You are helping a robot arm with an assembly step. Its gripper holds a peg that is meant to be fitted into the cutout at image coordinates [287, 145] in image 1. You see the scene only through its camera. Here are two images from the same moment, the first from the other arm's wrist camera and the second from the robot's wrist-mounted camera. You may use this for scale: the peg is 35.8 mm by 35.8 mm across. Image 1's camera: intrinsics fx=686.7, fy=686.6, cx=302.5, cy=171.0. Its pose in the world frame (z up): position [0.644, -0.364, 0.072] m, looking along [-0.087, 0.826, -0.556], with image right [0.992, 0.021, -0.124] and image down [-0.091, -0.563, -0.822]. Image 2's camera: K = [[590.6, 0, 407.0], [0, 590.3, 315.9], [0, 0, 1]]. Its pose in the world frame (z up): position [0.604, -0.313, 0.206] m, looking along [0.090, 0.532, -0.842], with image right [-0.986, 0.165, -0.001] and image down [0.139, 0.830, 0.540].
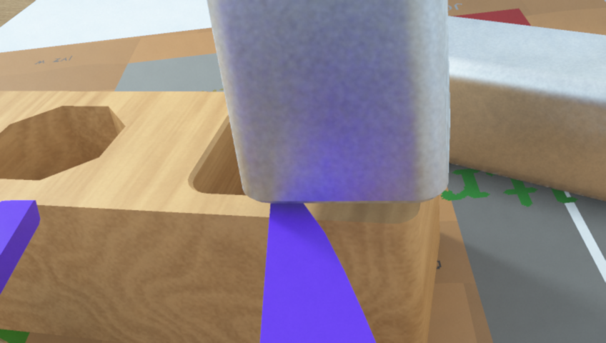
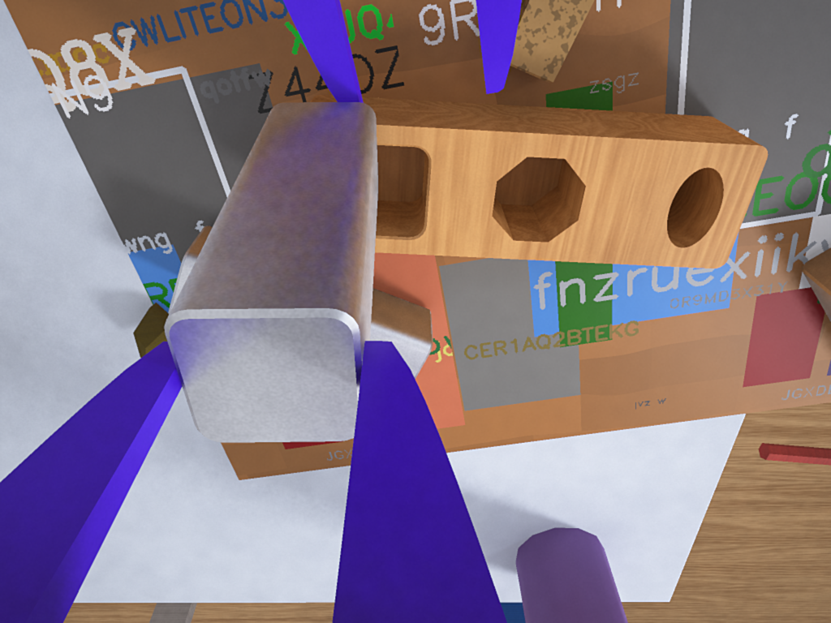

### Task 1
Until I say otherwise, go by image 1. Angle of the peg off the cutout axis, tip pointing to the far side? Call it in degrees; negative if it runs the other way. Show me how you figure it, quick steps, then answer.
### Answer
Tip at (352, 156)
20 mm back along its center line: (342, 55)
If it were straight, that would be at (343, 59)
The difference has a component of 4.4 px to the far side
At about 2.47 px/mm, that's 4.4 / 2.47 = 1.8 mm
Its rear end leans asin(1.8 / 20) = 5° that way, so its tip points to the near side
=> -5
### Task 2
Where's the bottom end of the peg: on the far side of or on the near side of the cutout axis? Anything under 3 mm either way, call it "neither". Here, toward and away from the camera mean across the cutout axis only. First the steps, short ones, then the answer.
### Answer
Image 1: tip at (352, 156), cutout at (287, 145)
Image 2: tip at (326, 152), cutout at (379, 193)
Let g be the gap along the axis, d the offset away from image 1's camera, and s the offset to the right in image 1
s ≈ 12.9 mm
In image 1 it looks -3.9 mm out along the axis: 0.85 g + 0.52 d - 0.03 s = -3.9
In image 2 it looks -11.4 mm out along the axis: 0.36 g + 0.87 d + 0.34 s = -11.4
Solving: g = 9.3 mm, d = -22.0 mm
=> near side
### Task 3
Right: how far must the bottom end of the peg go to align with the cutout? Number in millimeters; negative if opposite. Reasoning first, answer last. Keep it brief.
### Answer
Tip at (352, 156), cutout at (287, 145)
Gap along the axis ≈ 9.3 mm
Pushed straight in, it lands at (356, 195)
Its miss has a component of 61.2 px right
Scale that way ≈ 4.77 px/mm
Offset = 61.2 / 4.77 = 12.8 mm
=> -12.8
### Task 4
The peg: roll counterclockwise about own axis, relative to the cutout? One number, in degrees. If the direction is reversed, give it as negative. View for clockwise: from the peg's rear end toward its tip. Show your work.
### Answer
Across its tip, its midline runs from (267, 157) to (442, 154)
Matched to the cutout, that would run from (269, 155) to (442, 156)
So it's rolled about 3° counterclockwise
=> 3
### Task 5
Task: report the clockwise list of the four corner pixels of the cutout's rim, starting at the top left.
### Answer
(237, 105), (380, 106), (353, 197), (183, 190)
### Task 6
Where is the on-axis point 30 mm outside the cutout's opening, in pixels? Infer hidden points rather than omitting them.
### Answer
(267, 18)
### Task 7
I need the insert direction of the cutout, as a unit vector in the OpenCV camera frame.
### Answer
[0.12, 0.82, 0.56]
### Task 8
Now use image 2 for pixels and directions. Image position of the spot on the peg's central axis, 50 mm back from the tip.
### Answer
(309, 222)
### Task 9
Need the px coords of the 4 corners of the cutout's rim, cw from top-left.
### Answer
(330, 143), (430, 148), (423, 238), (332, 234)
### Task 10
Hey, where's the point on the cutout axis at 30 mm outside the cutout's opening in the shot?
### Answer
(375, 225)
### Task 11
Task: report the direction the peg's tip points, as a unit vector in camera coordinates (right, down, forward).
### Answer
[-0.02, -0.61, 0.79]
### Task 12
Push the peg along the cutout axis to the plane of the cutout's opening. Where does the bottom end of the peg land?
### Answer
(329, 145)
